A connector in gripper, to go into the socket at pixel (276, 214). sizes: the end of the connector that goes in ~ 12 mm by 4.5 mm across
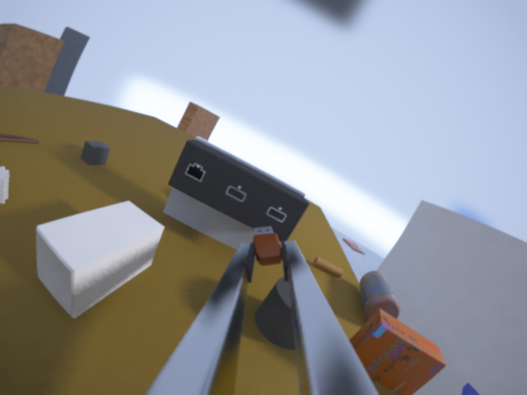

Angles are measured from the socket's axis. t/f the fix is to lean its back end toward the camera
true

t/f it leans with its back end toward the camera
false

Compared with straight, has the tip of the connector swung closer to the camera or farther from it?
closer

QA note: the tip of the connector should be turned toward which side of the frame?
Right

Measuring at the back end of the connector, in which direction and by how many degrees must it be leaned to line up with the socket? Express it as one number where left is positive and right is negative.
+4°

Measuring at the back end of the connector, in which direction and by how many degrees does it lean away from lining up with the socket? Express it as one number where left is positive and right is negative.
-4°

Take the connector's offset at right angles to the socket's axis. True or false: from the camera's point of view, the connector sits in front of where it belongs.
False

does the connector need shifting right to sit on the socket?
yes

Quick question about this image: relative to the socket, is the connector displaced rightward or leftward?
It's displaced leftward.

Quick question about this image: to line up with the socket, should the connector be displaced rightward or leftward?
It should be displaced rightward.

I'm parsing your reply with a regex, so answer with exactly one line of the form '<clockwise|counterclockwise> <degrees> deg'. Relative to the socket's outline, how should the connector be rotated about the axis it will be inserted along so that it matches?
clockwise 32 deg

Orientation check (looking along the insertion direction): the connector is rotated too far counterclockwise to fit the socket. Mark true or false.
True
